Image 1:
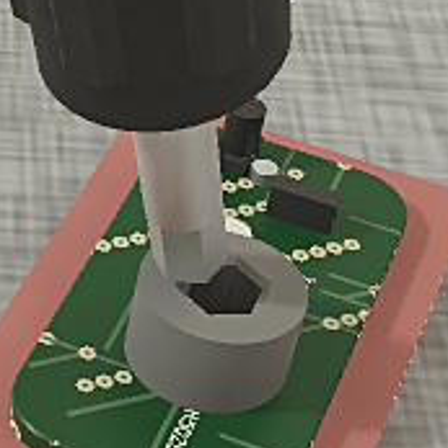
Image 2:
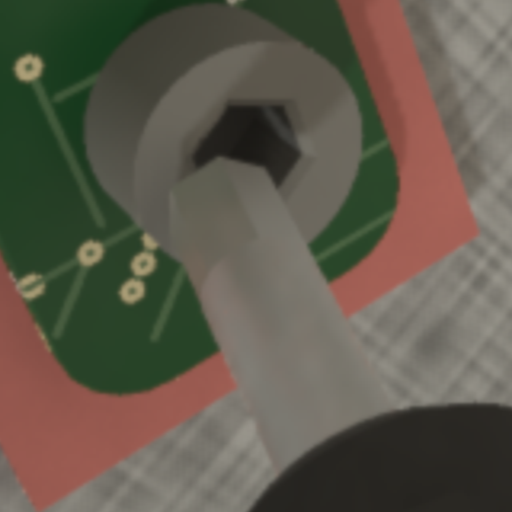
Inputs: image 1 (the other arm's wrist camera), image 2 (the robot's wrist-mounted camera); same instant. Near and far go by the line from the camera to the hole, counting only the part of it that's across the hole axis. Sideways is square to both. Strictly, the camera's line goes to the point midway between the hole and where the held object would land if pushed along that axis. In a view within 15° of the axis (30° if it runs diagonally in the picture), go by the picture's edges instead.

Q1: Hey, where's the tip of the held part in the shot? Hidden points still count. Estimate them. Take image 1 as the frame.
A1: [190, 259]

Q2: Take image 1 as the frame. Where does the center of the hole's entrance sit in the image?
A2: [223, 284]

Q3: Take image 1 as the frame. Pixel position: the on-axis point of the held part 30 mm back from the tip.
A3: [167, 74]

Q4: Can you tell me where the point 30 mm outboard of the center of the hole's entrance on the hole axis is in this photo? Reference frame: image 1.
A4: [278, 67]

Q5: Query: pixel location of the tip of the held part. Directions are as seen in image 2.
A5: [215, 196]

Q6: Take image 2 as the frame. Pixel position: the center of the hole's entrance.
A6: [252, 158]

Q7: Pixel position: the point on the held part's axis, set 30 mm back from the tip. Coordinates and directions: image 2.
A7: [361, 493]

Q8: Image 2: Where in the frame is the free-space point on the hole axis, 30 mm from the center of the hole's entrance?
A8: [445, 316]

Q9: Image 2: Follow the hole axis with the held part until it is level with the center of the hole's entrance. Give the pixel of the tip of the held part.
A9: [204, 186]

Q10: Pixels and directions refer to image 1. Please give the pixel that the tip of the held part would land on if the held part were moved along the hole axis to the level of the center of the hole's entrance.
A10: [187, 273]

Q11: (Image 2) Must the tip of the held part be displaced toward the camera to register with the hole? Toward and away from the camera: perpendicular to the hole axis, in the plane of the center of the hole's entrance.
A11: no

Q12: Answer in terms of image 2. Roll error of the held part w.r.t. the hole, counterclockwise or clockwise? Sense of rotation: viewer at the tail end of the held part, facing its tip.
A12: clockwise

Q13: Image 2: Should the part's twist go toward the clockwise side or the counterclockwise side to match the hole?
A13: counterclockwise

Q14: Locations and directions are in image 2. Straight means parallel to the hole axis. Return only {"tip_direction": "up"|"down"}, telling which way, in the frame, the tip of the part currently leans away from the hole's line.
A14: {"tip_direction": "up"}

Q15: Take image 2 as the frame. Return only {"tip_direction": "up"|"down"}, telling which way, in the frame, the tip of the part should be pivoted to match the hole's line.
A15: {"tip_direction": "down"}
